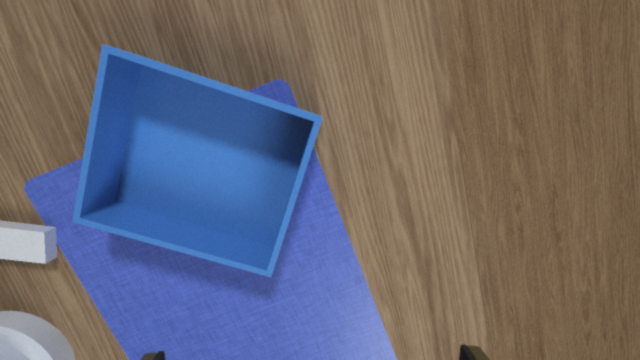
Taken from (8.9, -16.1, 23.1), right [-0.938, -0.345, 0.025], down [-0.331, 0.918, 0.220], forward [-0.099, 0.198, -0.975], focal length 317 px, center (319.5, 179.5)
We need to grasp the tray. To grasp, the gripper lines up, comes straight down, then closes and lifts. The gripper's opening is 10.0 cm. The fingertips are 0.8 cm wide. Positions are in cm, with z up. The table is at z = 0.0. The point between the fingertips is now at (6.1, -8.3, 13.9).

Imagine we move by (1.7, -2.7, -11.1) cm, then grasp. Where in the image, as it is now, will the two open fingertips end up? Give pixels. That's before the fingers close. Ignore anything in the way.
(226, 189) and (377, 188)

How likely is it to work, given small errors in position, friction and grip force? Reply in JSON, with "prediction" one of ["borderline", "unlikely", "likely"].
{"prediction": "likely"}

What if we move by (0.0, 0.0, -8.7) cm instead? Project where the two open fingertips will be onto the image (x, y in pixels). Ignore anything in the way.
(230, 249) and (394, 247)

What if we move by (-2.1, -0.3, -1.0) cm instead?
(236, 347) and (499, 341)
